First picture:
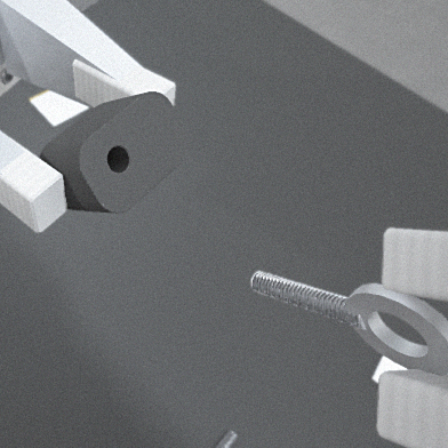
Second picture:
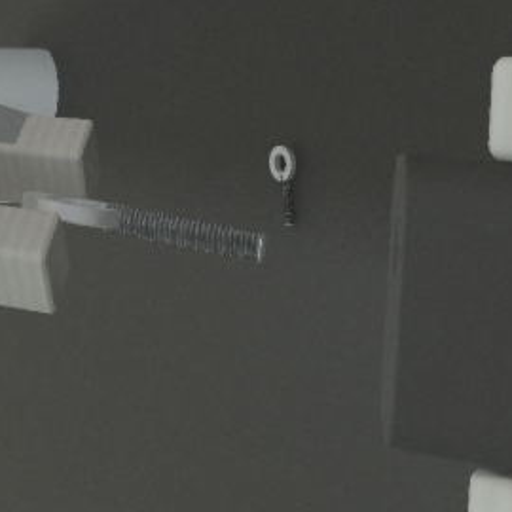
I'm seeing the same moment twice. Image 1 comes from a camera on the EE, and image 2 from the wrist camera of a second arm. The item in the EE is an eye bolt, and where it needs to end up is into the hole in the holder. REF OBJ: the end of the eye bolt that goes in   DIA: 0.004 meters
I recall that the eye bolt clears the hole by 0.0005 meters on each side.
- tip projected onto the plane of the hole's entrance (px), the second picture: [377, 262]
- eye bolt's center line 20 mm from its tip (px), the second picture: [108, 216]
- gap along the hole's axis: 12.7 mm
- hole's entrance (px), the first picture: [118, 159]
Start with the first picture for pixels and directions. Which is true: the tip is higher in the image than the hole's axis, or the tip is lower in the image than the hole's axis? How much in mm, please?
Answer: 20.4 mm lower
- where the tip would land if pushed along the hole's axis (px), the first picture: [207, 271]
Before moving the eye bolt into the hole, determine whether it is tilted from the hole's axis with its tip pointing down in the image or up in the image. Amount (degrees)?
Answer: 6.4° up
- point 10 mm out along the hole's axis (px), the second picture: [275, 230]
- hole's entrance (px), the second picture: [395, 245]
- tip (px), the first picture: [258, 281]
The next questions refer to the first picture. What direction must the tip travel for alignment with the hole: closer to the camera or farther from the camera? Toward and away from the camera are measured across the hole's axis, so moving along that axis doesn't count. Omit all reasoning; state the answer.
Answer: closer
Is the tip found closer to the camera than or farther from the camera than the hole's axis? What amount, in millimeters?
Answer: 23.1 mm farther
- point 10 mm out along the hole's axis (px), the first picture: [153, 156]
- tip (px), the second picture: [263, 248]
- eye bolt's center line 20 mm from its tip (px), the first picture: [366, 316]
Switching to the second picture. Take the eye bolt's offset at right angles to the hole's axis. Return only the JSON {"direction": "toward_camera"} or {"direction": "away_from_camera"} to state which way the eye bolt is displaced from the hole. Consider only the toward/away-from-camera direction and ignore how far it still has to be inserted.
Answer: {"direction": "away_from_camera"}
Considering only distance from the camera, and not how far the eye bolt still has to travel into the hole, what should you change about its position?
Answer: Move it closer to the camera
